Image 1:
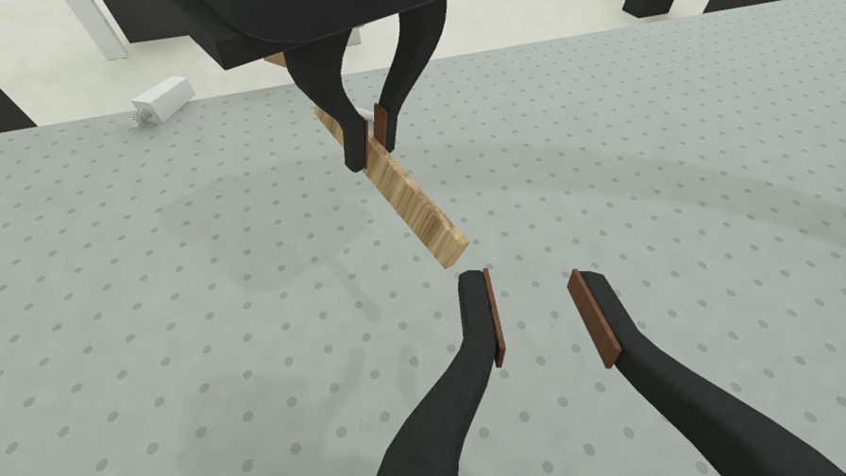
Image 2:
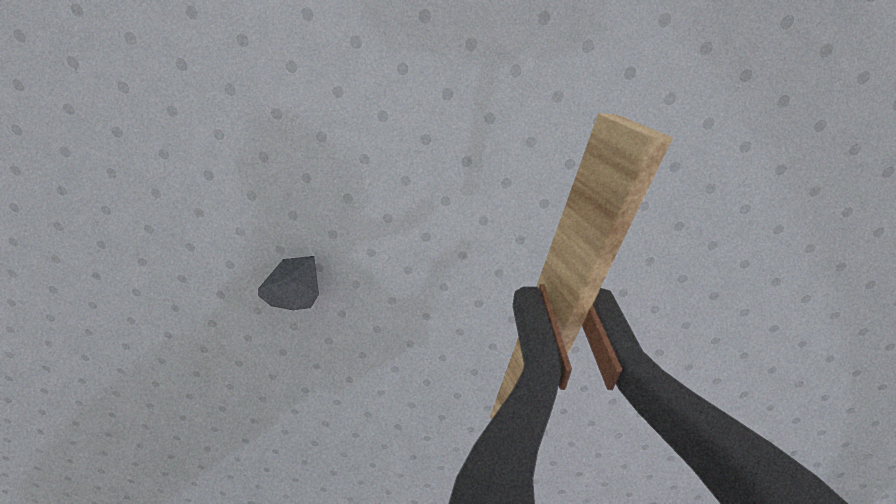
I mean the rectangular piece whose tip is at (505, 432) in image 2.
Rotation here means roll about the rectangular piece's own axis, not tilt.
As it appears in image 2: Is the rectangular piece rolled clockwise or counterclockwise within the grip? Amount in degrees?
Counterclockwise, 19.6 degrees

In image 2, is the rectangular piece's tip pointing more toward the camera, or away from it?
Away

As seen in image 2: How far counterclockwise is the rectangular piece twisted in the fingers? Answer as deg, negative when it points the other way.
19.6

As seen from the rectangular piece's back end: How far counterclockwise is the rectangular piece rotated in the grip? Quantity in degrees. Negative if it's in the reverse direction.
19.6

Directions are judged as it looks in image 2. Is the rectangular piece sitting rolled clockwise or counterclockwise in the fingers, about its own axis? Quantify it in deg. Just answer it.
Counterclockwise, 19.6 degrees
